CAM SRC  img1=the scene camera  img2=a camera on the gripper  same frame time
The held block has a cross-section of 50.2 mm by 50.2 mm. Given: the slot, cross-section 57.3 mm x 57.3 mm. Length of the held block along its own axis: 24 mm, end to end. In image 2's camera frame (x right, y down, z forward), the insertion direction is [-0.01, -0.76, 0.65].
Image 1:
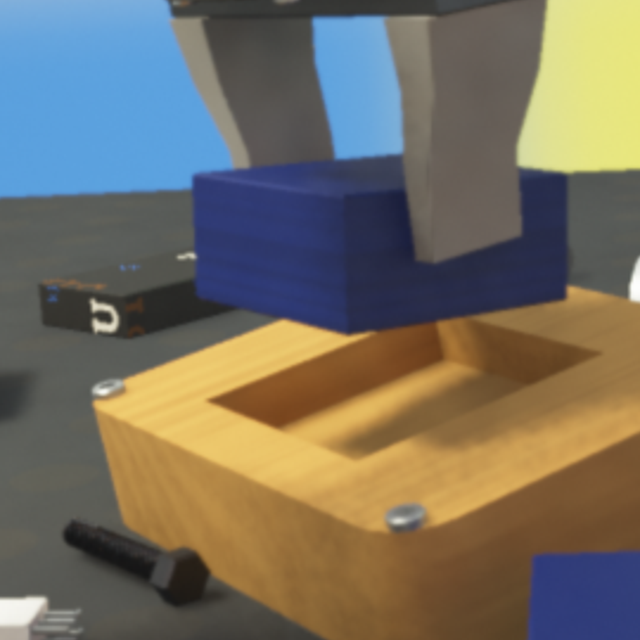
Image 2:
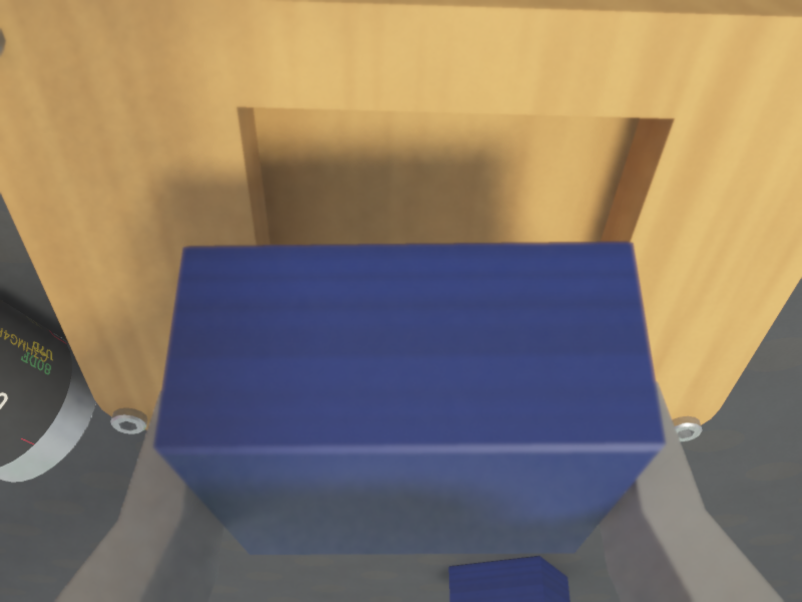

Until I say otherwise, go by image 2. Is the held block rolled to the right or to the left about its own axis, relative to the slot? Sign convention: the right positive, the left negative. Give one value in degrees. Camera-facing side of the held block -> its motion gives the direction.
-3
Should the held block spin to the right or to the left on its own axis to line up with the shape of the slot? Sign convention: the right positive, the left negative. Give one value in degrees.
3
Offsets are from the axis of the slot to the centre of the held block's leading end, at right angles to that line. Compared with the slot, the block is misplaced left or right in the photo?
Left
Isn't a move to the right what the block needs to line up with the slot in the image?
Yes
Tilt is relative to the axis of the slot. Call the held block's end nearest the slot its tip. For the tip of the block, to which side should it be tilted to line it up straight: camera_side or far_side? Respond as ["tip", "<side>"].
["tip", "far_side"]
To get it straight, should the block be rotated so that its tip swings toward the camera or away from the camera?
Away from the camera
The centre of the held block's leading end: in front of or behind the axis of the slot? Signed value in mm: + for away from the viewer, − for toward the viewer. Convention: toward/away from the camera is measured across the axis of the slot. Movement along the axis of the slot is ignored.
-4.4
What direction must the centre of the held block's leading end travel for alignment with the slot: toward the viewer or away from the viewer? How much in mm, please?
Away, 4.4 mm
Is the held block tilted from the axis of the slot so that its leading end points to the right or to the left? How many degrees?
Right, 1°
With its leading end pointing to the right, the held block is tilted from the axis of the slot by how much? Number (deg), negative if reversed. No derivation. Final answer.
1
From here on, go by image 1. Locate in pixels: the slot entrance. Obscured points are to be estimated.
(399, 377)
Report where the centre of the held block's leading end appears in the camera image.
(379, 299)
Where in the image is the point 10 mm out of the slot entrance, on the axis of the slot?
(389, 329)
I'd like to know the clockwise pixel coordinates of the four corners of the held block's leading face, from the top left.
(200, 298), (405, 269), (563, 300), (348, 336)
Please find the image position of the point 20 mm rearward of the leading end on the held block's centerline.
(377, 194)
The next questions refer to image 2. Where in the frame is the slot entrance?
(441, 262)
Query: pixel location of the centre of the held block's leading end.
(409, 338)
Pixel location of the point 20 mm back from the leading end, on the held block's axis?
(410, 480)
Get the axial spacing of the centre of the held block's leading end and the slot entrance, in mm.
18.2 mm
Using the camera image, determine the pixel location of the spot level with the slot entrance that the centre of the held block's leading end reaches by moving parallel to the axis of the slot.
(407, 244)
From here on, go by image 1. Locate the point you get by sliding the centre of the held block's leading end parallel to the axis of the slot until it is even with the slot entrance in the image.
(398, 389)
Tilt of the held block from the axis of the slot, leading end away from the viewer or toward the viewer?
Toward
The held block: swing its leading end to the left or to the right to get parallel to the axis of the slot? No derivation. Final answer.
Right
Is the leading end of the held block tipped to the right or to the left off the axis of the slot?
Left
